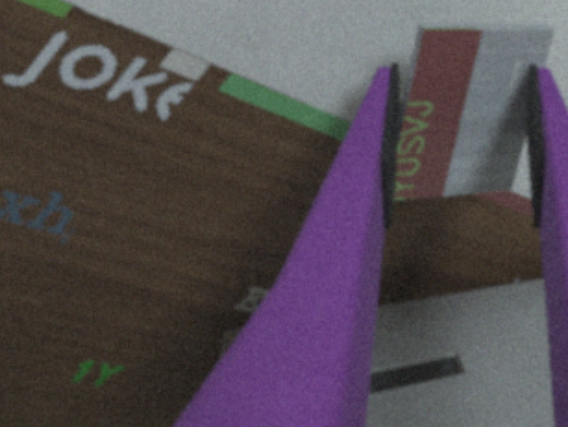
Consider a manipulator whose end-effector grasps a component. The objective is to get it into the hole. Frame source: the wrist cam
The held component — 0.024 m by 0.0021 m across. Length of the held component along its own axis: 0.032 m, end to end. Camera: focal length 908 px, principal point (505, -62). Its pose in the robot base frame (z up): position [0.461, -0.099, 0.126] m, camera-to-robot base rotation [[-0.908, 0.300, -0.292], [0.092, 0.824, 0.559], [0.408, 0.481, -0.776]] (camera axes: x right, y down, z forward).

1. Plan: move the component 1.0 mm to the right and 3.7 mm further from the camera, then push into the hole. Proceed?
No. That move goes the wrong way. Swing the component's rear end 3.0° to the right and 6.5° nearer to the camera, pivoting on its leading end. Move the component 1.0 mm to the right and 3.7 mm nearer to the camera. Then slide it straight in.
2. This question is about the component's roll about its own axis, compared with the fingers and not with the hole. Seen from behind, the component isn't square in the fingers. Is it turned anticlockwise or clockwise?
anticlockwise
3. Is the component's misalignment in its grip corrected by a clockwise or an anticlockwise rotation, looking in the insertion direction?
Clockwise
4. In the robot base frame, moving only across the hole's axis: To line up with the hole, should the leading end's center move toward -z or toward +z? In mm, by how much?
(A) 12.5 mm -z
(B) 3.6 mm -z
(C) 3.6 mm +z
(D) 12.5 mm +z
C
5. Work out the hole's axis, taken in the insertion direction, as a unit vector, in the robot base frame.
[0.38, 0.92, 0.00]
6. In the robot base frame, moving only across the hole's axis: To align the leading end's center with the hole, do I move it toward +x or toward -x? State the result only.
+x
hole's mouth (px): (397, 375)
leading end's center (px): (448, 192)
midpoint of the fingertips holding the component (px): (464, 96)
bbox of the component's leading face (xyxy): [381, 183, 511, 201]
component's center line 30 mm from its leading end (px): (486, 37)
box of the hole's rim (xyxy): [327, 354, 463, 399]
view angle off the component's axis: 56.7°
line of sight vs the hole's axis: 39.7°
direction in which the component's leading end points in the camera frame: [-0.22, 0.93, 0.30]
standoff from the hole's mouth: 41.8 mm
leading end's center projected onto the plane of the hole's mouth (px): (397, 358)
